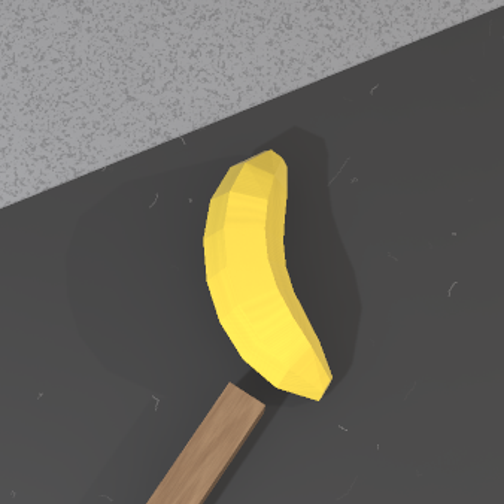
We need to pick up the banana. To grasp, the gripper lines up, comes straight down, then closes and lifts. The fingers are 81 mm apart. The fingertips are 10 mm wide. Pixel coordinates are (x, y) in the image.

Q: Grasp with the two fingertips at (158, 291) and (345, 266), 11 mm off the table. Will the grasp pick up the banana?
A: Yes.
